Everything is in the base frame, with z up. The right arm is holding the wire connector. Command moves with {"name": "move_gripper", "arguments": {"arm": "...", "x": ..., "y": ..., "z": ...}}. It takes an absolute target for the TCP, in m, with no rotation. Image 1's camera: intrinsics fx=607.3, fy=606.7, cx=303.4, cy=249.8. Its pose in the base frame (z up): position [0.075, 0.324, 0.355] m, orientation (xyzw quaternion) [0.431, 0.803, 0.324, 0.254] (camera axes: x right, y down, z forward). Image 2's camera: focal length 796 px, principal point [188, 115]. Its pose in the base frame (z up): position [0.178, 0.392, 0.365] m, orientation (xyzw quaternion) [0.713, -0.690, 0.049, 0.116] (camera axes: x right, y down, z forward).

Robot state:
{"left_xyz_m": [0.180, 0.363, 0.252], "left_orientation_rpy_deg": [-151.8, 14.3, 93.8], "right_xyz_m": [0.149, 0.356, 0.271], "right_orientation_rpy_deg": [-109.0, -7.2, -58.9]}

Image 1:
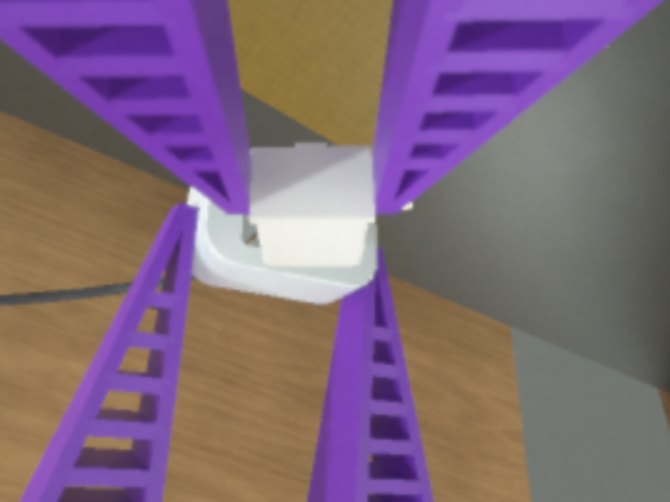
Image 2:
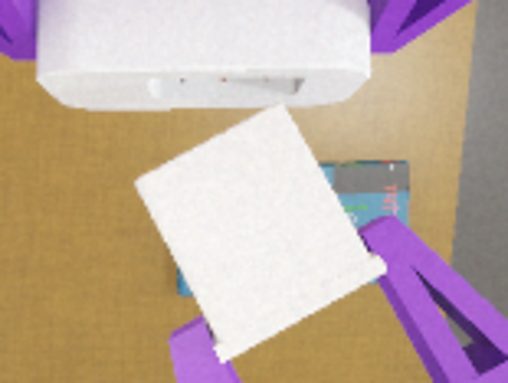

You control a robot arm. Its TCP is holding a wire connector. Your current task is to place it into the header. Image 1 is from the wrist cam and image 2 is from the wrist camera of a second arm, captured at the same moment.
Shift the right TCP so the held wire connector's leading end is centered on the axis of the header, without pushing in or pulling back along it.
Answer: {"name": "move_gripper", "arguments": {"arm": "right", "x": 0.148, "y": 0.352, "z": 0.266}}

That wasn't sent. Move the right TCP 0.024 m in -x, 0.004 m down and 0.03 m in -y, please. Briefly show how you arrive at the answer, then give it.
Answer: Now at [0.149, 0.356, 0.271]
Move by [-0.024, -0.030, -0.004]
x: 0.149 - 0.024 = 0.125
y: 0.356 - 0.030 = 0.326
z: 0.271 - 0.004 = 0.267
Answer: {"name": "move_gripper", "arguments": {"arm": "right", "x": 0.125, "y": 0.326, "z": 0.267}}
